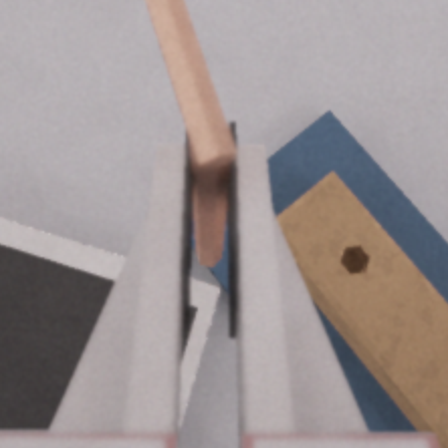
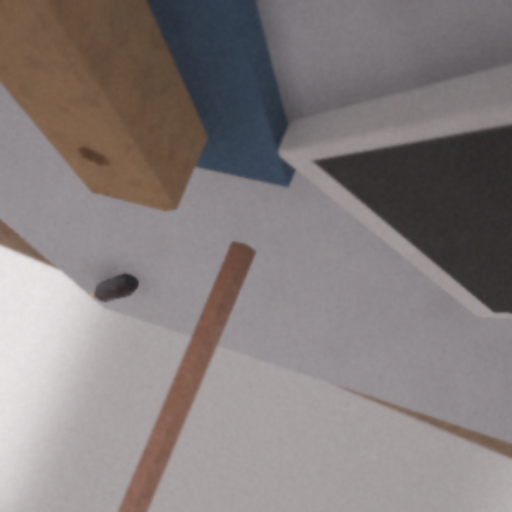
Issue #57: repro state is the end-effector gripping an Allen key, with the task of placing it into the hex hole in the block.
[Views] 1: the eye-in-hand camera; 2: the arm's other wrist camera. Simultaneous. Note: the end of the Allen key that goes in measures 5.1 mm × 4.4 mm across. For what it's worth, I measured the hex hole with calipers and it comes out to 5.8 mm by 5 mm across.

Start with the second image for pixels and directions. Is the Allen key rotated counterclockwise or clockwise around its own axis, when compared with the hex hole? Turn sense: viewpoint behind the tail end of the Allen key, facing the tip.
Clockwise
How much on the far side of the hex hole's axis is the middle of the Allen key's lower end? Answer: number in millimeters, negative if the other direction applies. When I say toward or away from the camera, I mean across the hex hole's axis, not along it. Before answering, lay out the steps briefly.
The second image: tip at [243, 247], hex hole at [93, 157]
The first image: tip at [208, 254], hex hole at [355, 259]
Let g be the gap along the axis, d the offset away from the second image's camera, and s the offset to the right in the second image
s ≈ 27.7 mm
In the second image it looks 2.2 mm out along the axis: 0.94 g + 0.33 d - 0.04 s = 2.2
In the first image it looks -20.4 mm across the axis (right is positive): -0.84 d - 0.54 s = -20.4
Solving: g = 1.2 mm, d = 6.5 mm
Final answer: 6.5
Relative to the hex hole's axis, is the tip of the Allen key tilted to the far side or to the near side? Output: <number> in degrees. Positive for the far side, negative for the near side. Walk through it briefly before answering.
If it were straight, the Allen key would be seen about 72° from end-on
It's seen about 72° from end-on
Its tail end leans 72 - 72 = 0°
Final answer: 0
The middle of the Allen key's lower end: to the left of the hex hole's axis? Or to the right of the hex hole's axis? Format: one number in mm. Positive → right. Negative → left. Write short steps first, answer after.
Tip at [243, 247], hex hole at [93, 157]
Gap along the axis ≈ 1.3 mm
Pushed straight in, it lands at [246, 240]
Its miss has a component of 172.8 px right
Scale that way ≈ 6.25 px/mm
Offset = 172.8 / 6.25 = 27.6 mm
Final answer: 27.6
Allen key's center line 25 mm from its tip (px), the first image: [209, 228]
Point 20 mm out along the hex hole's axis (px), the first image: [372, 240]
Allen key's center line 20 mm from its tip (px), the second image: [196, 358]
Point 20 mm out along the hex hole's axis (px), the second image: [43, 275]
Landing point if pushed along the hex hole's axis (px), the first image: [208, 255]
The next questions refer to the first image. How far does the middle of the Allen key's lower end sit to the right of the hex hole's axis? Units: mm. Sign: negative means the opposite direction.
-28.4
